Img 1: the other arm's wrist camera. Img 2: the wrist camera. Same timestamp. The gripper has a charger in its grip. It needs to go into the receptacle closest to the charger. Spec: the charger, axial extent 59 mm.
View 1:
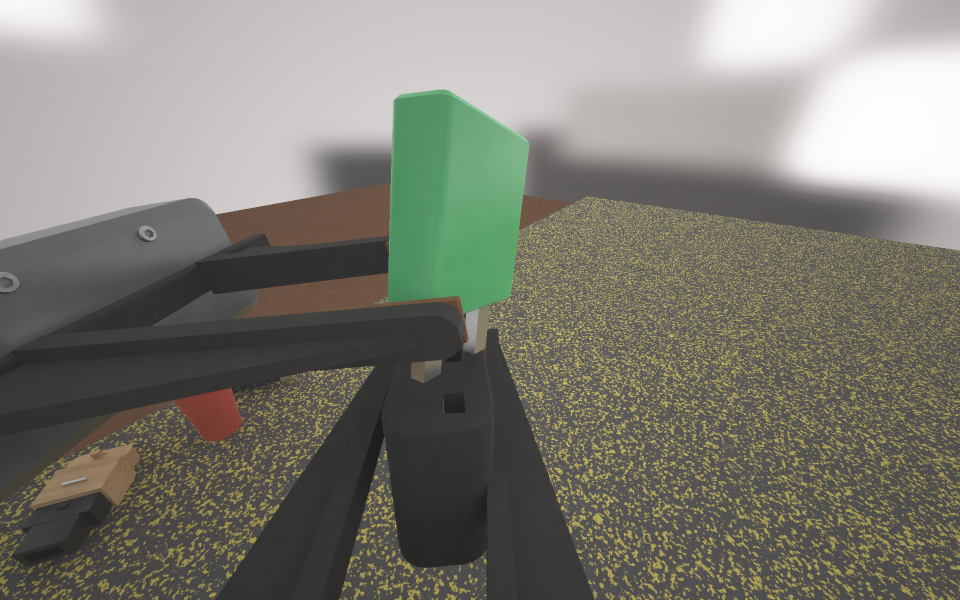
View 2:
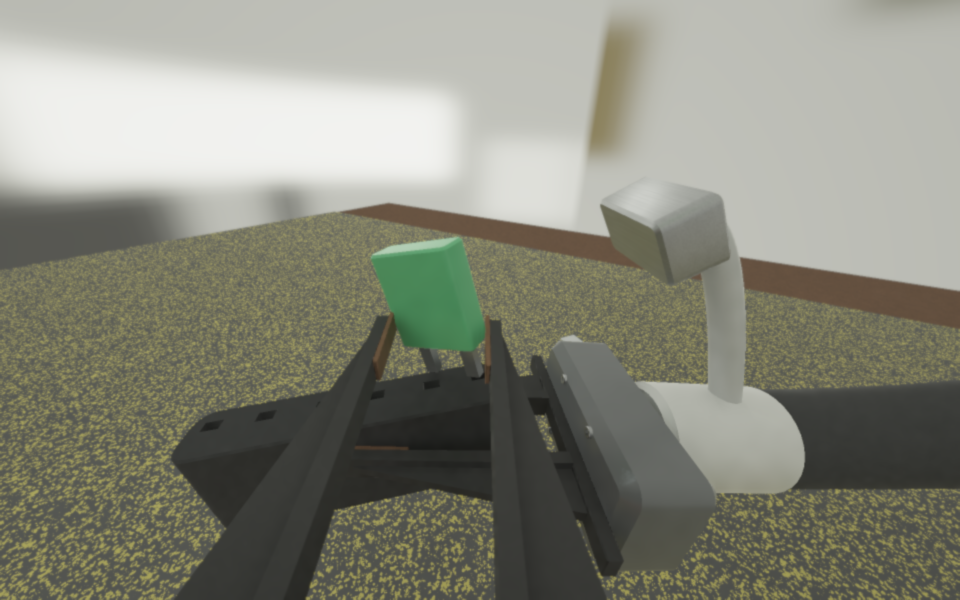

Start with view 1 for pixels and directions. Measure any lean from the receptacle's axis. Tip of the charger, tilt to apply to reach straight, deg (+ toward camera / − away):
-7°
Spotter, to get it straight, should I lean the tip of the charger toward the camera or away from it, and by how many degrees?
Away from the camera, 7°
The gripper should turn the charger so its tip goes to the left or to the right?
So the tip goes to the right.
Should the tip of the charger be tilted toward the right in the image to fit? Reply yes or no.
yes
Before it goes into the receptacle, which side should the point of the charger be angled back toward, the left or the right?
It should be angled back toward the right.
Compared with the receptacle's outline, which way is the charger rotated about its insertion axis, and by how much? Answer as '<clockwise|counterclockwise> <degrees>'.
clockwise 36
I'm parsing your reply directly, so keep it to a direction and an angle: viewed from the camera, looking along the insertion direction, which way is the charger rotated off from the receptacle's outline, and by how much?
clockwise 36°
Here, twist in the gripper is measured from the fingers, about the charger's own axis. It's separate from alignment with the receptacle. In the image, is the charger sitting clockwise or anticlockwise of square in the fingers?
clockwise
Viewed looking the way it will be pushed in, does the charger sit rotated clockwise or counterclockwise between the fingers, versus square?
clockwise
